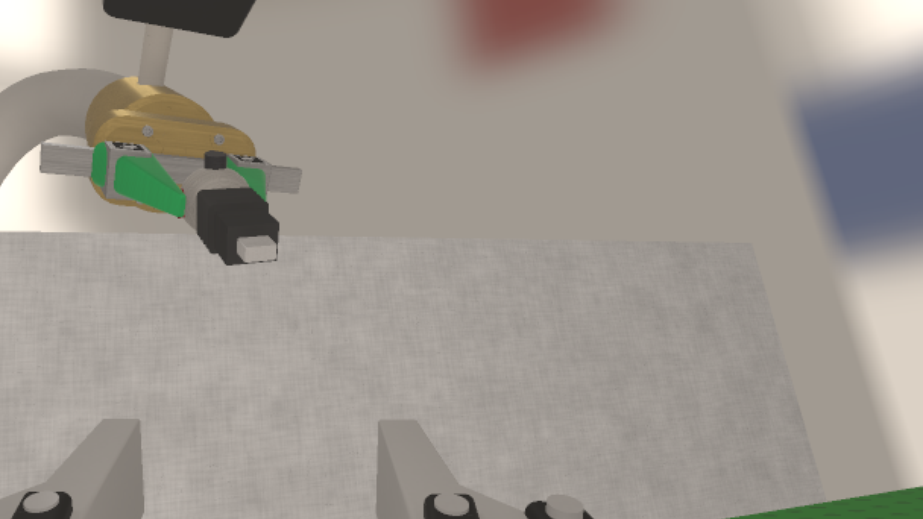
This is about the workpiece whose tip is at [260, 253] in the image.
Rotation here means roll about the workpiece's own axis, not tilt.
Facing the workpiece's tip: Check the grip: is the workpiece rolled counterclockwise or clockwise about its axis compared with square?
Counterclockwise
